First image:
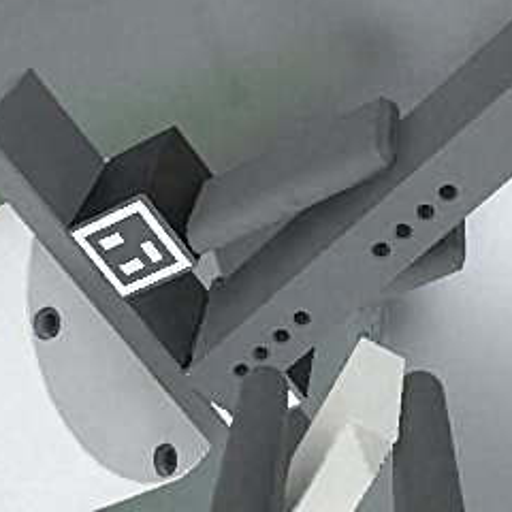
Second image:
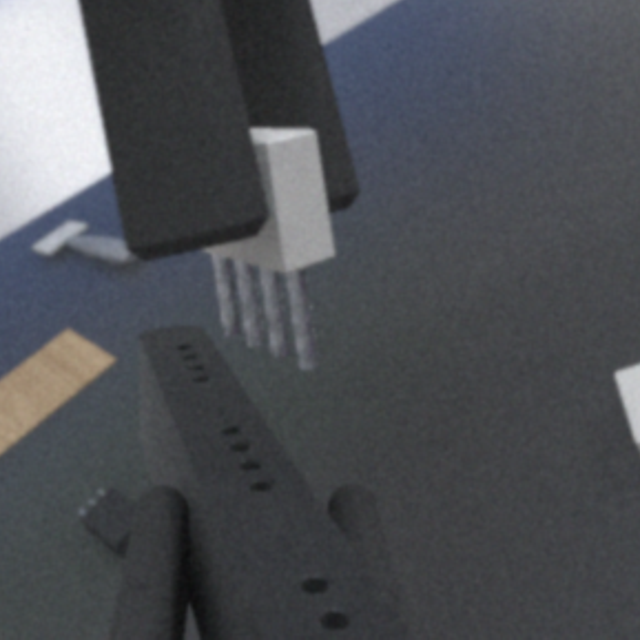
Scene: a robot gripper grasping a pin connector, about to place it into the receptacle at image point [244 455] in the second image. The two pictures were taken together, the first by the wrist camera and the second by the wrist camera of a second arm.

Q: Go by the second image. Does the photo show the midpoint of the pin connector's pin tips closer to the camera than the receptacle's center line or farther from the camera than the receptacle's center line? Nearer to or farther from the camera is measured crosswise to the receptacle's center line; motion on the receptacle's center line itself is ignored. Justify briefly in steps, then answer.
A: The second image: leading end at (268, 348), receptacle at (244, 455)
The first image: leading end at (357, 350), receptacle at (414, 222)
Let g be the gap along the axis, d the offset away from the second image's camera, and s the offset to the right in the second image
s ≈ 3.1 mm
In the second image it looks 10.2 mm out along the axis: 0.91 g + 0.41 d - 0.01 s = 10.2
In the first image it looks -9.2 mm across the axis (right is positive): 0.88 d + 0.47 s = -9.2
Solving: g = 16.7 mm, d = -12.1 mm
=> Closer
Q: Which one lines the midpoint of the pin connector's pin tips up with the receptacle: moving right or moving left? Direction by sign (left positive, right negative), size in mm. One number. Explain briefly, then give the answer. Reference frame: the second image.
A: Leading end at (268, 348), receptacle at (244, 455)
Gap along the axis ≈ 16.6 mm
Pushed straight in, it lands at (272, 506)
Its miss has a component of 27.3 px right
Scale that way ≈ 8.69 px/mm
Offset = 27.3 / 8.69 = 3.1 mm
=> +3.1
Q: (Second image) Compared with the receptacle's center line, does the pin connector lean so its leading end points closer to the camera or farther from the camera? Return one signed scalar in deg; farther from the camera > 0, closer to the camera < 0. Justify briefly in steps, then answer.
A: If it were straight, the pin connector would be seen about 72° from end-on
It's seen about 70° from end-on
Its rear end leans 72 - 70 = 2° closer to the camera, so its leading end points farther from the camera
=> +2
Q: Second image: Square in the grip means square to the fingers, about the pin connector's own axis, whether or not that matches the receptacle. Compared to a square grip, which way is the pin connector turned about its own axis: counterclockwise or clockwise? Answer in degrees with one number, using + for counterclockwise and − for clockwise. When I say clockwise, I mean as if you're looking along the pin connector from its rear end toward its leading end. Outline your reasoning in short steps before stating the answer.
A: Across its leading end, its midline runs from (260, 351) to (276, 345)
Square in the fingers, that would run from (263, 352) to (273, 344)
So it's rolled about 24° clockwise
=> -24
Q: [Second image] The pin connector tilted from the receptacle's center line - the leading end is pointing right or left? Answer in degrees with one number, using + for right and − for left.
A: +7
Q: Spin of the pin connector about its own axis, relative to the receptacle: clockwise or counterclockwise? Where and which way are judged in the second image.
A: Counterclockwise
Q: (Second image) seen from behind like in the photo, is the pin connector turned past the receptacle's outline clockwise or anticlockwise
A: anticlockwise
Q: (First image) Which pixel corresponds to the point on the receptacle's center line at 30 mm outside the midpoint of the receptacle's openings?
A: (423, 378)
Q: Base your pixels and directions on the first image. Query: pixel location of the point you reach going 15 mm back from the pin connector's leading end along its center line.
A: (342, 436)
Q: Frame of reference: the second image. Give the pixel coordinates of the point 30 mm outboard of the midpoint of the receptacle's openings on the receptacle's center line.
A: (237, 206)
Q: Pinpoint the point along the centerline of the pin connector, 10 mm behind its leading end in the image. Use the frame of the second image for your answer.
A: (254, 257)
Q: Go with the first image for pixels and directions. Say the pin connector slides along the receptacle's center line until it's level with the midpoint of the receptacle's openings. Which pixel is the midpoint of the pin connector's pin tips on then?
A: (360, 269)
